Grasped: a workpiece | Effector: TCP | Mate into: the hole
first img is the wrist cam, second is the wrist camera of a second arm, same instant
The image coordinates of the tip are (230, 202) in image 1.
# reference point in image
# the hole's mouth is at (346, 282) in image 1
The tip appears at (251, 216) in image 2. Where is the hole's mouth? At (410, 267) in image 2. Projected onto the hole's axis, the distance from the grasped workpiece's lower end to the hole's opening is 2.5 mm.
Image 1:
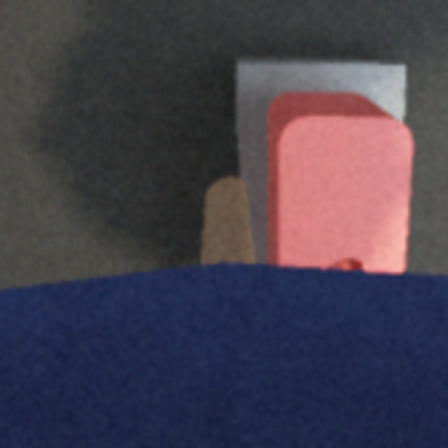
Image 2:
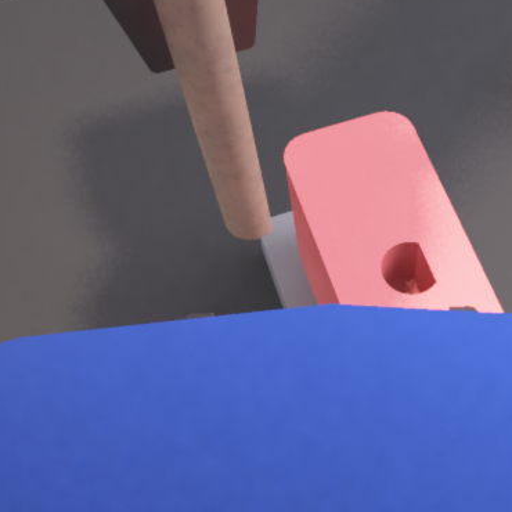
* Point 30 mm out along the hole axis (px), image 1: (370, 339)
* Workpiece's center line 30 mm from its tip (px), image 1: (233, 248)
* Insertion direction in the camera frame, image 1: [-0.06, -0.46, 0.88]
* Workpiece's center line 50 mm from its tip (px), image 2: (203, 27)
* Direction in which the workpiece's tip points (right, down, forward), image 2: [-0.01, 0.36, 0.93]
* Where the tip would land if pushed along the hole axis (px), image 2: (253, 223)
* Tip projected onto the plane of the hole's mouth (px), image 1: (230, 198)
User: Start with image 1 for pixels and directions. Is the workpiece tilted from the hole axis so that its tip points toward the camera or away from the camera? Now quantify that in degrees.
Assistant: 0.0°
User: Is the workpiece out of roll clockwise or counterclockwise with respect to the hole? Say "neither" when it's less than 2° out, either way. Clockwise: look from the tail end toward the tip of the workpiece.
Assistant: neither
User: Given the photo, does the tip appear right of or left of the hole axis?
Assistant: Left
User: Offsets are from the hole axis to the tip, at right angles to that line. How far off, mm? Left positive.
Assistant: 21.8 mm
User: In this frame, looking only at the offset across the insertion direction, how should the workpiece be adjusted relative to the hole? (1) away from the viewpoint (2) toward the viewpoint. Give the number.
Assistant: 1
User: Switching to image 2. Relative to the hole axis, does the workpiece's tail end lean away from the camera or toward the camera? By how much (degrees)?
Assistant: 0.0°
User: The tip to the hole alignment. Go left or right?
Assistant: Right
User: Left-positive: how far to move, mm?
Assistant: -33.4 mm
